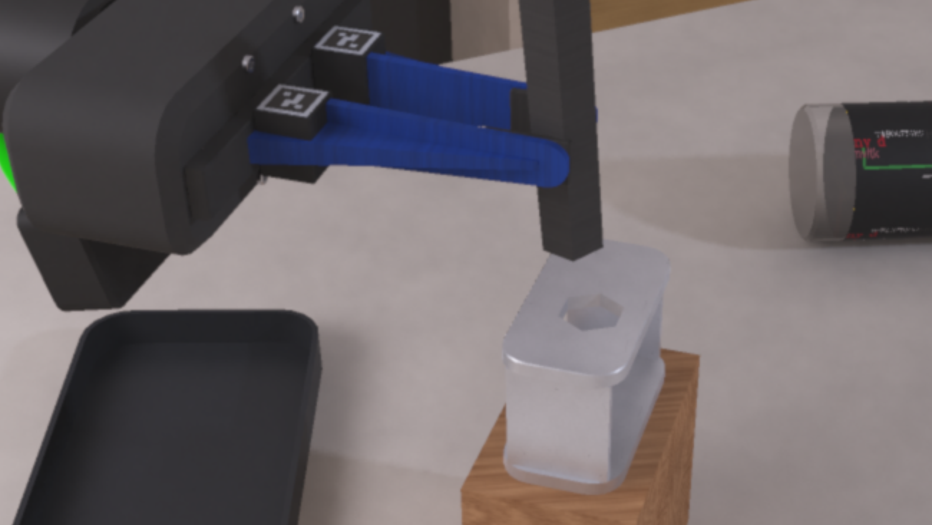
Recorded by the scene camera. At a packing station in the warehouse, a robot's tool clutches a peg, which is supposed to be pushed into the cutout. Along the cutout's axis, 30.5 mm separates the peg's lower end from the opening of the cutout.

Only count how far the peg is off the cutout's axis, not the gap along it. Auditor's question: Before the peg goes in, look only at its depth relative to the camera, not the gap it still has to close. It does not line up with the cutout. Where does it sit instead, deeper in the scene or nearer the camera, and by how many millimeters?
Nearer the camera, 4.3 mm

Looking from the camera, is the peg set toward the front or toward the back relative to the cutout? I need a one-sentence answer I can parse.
It is set toward the front.

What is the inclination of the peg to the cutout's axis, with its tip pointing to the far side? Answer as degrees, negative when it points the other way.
14

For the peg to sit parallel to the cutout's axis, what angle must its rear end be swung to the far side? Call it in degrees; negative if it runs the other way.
14

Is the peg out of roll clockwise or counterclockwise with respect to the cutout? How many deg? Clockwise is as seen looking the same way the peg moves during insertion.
Counterclockwise, 17 degrees

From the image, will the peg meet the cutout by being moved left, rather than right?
No

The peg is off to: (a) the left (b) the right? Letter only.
a

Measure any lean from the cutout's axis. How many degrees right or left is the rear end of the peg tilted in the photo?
3° left.

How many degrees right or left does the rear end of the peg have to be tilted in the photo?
3° right.

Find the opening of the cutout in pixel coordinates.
[591, 311]

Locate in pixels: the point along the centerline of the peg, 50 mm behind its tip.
[563, 115]

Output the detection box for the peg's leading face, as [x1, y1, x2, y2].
[545, 216, 600, 260]

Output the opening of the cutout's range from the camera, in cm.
52.0 cm

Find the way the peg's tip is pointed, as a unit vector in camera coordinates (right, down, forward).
[0.02, 0.62, 0.78]

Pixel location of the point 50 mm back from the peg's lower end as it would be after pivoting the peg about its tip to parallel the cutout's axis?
[574, 90]

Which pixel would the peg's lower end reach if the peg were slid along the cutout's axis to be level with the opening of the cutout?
[571, 319]
